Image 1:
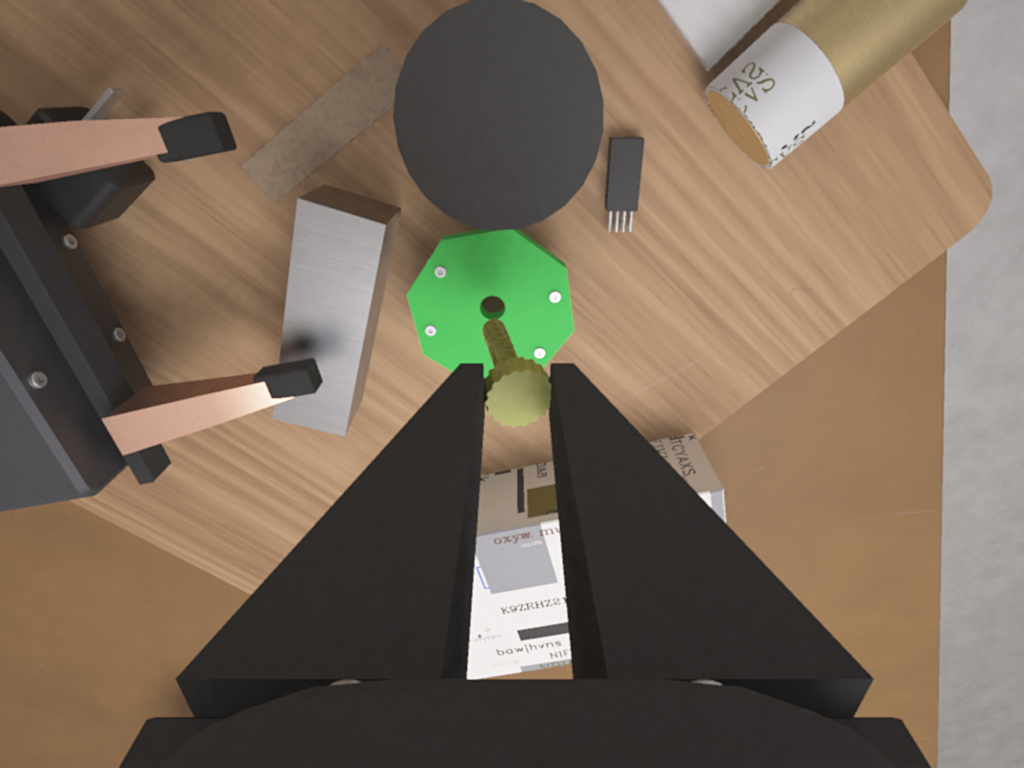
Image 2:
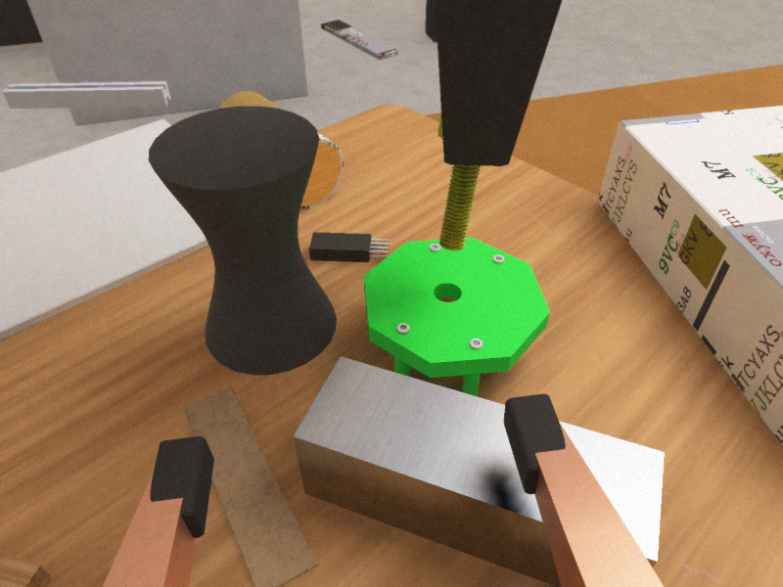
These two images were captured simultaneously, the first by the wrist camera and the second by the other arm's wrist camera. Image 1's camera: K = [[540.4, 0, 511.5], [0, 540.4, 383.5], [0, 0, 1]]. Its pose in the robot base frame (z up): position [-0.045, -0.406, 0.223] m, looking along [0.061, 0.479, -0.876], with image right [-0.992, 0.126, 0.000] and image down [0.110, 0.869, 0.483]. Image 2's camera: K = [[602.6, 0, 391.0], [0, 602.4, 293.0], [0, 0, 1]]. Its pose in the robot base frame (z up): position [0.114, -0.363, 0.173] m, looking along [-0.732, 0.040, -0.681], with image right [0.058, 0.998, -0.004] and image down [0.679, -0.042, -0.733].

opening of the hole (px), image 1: [492, 307]
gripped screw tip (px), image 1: [493, 328]
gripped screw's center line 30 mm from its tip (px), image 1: [512, 379]
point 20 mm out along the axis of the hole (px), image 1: [490, 329]
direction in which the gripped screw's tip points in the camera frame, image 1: [-0.21, -0.56, 0.80]
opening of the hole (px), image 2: [447, 292]
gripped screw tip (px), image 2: [451, 245]
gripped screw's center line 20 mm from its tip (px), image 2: [463, 183]
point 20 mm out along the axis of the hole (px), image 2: [451, 244]
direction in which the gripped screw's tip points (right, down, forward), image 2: [-0.12, 0.85, 0.51]
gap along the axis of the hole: 18.9 mm
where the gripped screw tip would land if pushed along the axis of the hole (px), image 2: [447, 290]
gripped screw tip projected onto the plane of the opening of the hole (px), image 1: [495, 308]

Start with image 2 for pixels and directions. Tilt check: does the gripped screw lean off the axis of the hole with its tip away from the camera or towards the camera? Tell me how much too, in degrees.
towards, 13 degrees

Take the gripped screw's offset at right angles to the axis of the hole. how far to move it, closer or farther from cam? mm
closer, 0.9 mm

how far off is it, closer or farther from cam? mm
farther, 0.9 mm

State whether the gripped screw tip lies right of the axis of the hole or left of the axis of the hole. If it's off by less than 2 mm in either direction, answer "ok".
ok
